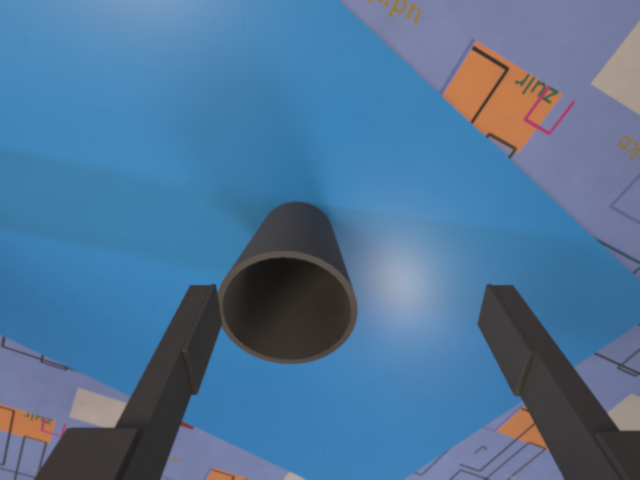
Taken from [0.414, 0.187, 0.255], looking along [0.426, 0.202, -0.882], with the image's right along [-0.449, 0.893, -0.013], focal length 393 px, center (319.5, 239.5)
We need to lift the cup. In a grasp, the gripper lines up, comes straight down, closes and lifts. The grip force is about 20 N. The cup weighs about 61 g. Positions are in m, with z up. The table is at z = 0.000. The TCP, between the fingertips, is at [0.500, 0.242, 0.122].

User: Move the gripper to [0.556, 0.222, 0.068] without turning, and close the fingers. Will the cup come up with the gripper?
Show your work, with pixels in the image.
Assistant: Open fingertips: [177, 304] and [362, 305]
Their height above the table: 0.068 m
Way in: clear.
The fingers overlap it by 0.021 m from their tips.
Width at the pads: 0.073 m
Once gripped, the pads press on it about 10° from head-on.
Weight: about 61 g
Center of mass: [293, 265], 0.012 m horizontally from the middle of where it's gripped
The pads can hold that.
Answer: Yes

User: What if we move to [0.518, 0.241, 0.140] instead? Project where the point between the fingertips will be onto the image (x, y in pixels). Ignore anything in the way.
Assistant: [327, 364]

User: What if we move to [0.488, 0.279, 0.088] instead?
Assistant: [421, 274]

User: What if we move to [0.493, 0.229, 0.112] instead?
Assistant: [328, 267]

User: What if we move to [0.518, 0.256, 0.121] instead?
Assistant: [357, 344]

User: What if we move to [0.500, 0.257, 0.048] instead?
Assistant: [365, 237]

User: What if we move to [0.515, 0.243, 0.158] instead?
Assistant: [336, 398]

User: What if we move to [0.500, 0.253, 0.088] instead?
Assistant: [365, 271]

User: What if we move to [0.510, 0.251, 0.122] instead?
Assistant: [356, 329]
